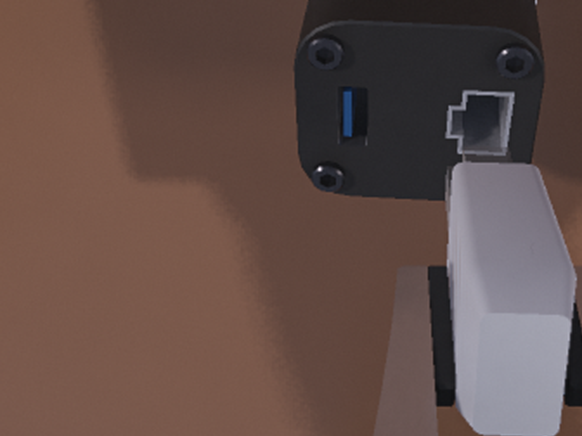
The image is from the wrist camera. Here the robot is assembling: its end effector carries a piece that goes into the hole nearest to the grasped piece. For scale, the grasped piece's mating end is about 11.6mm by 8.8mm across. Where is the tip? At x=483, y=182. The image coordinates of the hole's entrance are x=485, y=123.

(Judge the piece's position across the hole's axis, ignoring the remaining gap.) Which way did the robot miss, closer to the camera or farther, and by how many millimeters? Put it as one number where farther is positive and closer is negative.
-6.3 mm

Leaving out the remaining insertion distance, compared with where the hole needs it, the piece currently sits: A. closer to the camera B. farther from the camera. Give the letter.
A

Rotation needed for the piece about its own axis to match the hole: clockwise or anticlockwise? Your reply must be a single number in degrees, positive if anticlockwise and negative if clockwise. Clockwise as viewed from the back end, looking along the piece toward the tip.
-1

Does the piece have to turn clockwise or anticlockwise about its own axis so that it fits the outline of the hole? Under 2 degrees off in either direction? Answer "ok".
ok

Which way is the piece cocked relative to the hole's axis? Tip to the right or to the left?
left

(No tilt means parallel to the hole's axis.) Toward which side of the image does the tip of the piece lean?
Left

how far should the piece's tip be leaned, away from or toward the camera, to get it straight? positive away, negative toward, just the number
-18°

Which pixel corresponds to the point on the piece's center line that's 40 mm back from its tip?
x=511, y=327

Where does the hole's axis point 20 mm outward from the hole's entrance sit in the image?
x=489, y=202

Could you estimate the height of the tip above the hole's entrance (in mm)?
22.7 mm

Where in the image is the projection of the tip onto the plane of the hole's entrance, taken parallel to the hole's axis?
x=479, y=93
